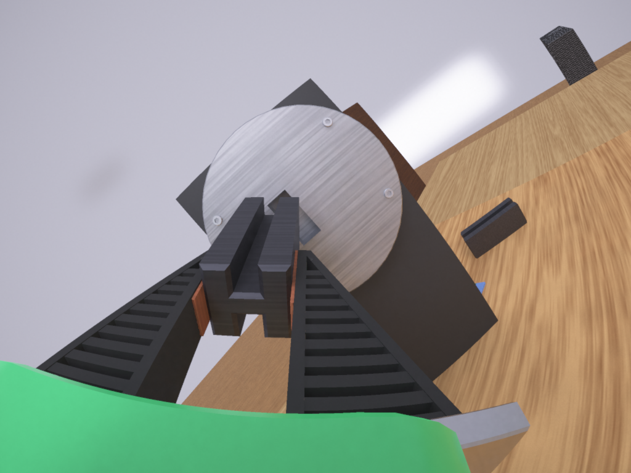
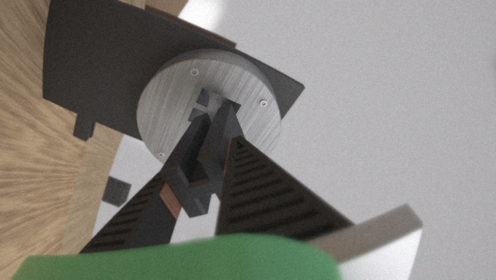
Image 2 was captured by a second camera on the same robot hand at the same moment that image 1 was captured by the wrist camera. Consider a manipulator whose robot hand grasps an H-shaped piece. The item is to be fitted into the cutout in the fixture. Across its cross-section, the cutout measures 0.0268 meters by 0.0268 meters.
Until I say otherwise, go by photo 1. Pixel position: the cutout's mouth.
(282, 228)
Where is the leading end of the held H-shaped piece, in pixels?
(273, 221)
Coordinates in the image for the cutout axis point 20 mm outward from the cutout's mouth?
(281, 233)
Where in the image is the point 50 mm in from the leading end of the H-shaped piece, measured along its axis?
(255, 278)
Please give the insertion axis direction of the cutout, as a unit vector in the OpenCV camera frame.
[-0.08, -0.15, 0.99]
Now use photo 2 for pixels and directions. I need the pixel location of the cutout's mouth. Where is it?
(213, 112)
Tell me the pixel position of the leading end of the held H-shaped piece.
(220, 127)
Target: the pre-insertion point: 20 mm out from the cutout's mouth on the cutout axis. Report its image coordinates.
(210, 131)
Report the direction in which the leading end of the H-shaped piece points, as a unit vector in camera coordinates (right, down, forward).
[-0.02, -0.39, 0.92]
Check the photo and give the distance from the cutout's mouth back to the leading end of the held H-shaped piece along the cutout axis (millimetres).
12.3 mm
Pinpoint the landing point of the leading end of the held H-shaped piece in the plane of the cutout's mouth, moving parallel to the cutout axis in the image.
(221, 116)
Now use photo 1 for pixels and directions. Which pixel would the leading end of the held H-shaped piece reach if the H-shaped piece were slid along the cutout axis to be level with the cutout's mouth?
(274, 219)
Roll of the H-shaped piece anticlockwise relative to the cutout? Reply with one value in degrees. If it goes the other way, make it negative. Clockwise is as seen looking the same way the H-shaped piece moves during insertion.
-41
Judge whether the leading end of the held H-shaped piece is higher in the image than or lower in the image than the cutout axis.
Higher
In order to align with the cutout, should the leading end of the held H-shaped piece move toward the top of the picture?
No
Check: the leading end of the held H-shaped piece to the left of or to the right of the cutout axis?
Left
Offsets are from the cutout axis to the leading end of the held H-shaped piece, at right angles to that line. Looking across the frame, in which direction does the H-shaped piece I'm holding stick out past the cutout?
To the left.
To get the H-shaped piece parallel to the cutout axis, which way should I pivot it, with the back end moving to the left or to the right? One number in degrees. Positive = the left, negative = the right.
-3
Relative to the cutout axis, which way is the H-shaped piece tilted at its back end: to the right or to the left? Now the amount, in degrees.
Left, 3°
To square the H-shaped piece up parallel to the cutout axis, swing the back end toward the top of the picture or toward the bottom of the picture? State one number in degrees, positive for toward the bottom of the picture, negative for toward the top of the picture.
-15
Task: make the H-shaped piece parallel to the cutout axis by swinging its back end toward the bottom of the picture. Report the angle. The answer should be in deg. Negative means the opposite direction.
-15
